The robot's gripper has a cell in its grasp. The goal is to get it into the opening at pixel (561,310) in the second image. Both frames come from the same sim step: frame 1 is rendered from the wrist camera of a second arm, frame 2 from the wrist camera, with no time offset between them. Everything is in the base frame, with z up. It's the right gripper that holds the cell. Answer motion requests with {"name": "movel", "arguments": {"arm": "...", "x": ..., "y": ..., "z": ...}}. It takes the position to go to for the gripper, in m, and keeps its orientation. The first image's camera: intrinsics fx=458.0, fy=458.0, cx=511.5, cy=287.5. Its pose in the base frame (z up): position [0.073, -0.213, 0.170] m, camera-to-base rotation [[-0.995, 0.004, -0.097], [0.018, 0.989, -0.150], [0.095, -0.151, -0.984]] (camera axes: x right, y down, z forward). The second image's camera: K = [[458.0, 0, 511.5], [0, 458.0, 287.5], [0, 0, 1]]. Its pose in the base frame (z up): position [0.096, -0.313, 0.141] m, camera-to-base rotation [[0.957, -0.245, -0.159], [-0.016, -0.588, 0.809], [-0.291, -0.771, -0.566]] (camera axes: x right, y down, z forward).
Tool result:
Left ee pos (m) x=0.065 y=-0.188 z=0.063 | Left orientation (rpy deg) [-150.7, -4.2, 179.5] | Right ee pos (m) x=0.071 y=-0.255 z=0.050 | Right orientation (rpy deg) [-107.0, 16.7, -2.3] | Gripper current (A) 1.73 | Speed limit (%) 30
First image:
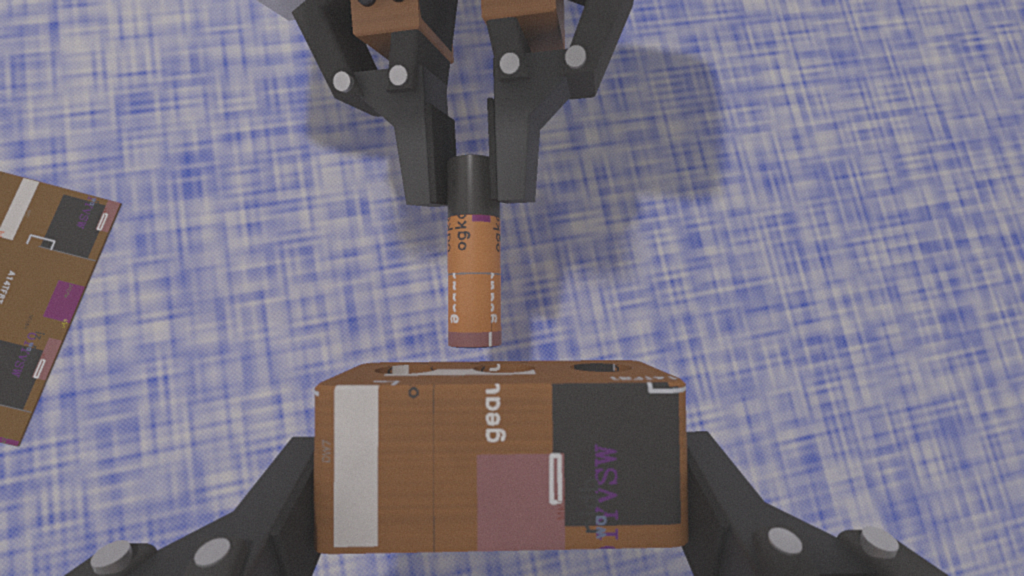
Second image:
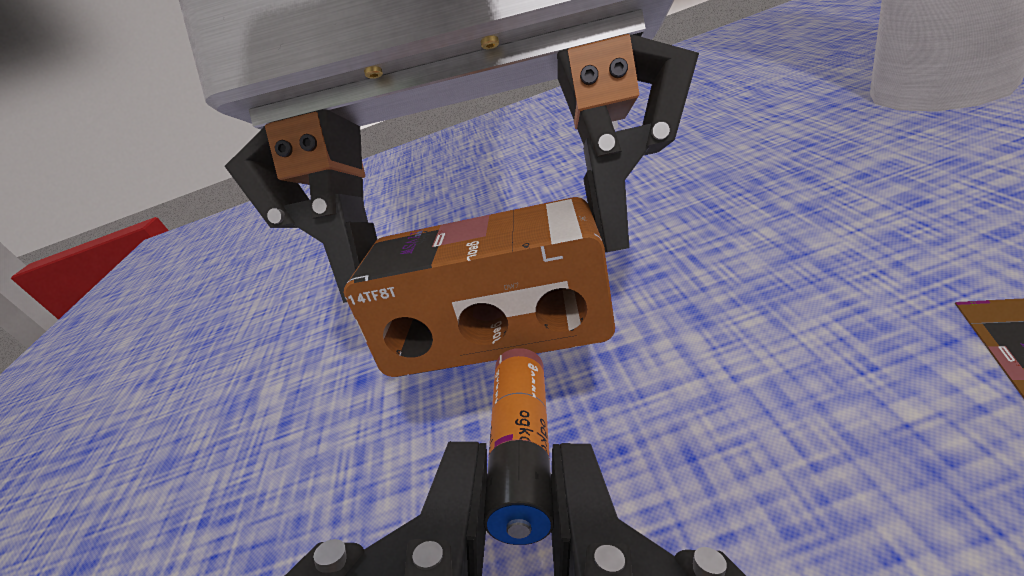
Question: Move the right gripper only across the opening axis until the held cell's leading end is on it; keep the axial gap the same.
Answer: {"name": "movel", "arguments": {"arm": "right", "x": 0.087, "y": -0.253, "z": 0.063}}
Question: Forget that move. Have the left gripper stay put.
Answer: {"name": "movel", "arguments": {"arm": "left", "x": 0.065, "y": -0.188, "z": 0.063}}
